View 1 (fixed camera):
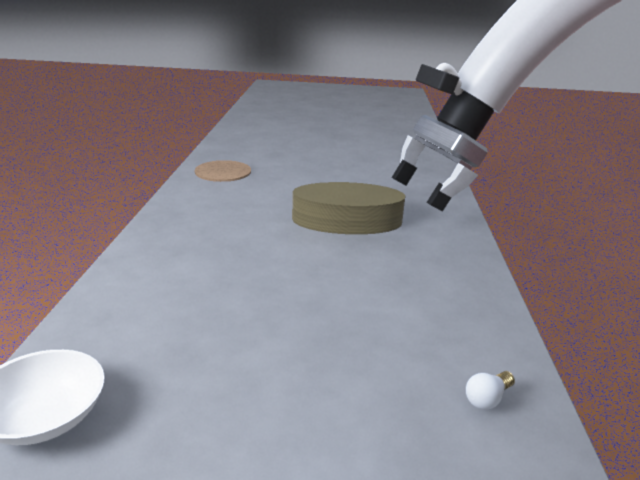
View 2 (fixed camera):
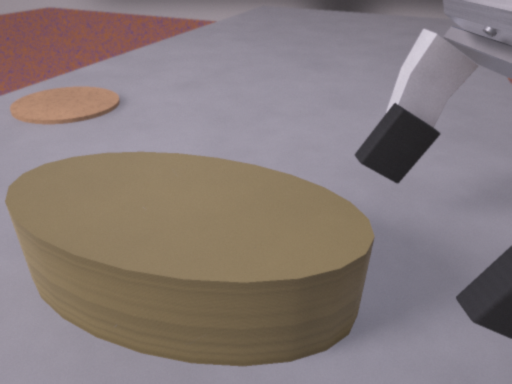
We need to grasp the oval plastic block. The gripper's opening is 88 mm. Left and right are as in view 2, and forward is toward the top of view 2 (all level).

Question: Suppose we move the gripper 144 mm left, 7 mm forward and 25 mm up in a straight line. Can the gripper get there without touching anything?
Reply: Yes
